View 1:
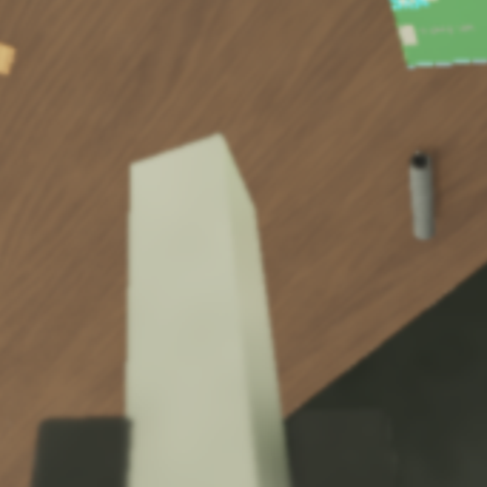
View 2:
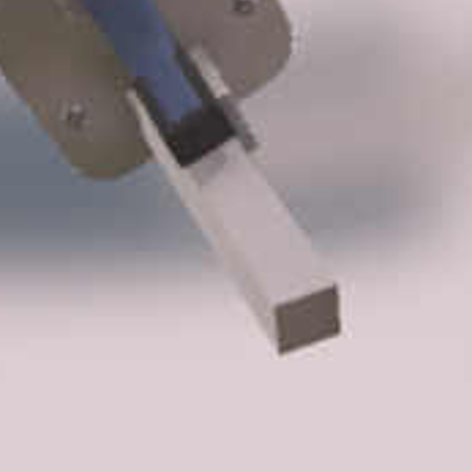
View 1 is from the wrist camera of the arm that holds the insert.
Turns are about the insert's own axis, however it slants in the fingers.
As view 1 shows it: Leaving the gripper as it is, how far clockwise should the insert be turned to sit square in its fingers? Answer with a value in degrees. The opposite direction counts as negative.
+20
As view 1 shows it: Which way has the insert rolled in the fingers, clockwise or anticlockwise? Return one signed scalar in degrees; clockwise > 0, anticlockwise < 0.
-20
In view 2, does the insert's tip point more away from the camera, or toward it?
toward
